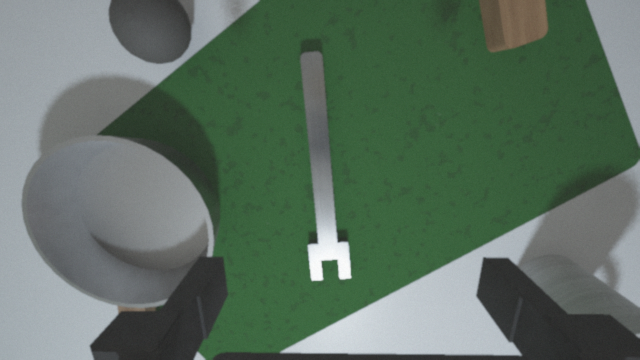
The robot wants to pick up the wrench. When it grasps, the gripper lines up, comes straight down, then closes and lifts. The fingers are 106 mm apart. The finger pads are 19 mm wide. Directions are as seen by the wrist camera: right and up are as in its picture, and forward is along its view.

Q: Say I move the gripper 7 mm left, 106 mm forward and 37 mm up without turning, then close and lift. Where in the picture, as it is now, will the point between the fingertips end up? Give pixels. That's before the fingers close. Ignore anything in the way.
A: [327, 184]

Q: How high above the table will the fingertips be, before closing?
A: 4 mm

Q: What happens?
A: It's held firmly, and lifts cleanly.
